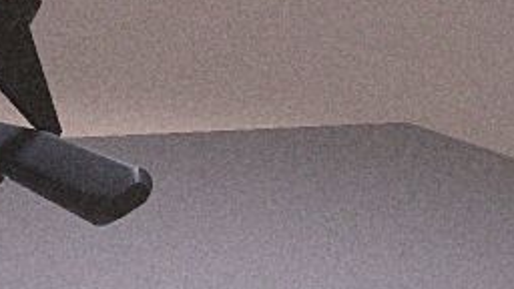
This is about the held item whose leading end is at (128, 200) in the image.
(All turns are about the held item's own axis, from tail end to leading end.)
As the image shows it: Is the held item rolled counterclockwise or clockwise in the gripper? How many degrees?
Clockwise, 8°

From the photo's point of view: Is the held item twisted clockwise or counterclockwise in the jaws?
Clockwise

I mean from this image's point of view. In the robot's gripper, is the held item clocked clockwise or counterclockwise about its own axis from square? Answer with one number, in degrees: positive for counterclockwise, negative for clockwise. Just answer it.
-8

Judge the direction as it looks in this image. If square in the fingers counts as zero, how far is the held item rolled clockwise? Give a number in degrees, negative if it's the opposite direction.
8
